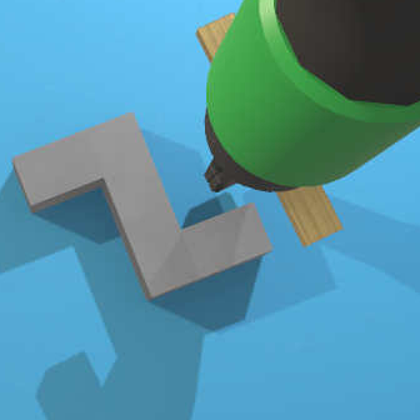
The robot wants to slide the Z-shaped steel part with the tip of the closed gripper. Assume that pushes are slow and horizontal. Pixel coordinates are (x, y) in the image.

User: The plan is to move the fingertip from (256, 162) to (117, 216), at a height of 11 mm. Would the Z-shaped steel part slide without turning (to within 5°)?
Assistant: Yes
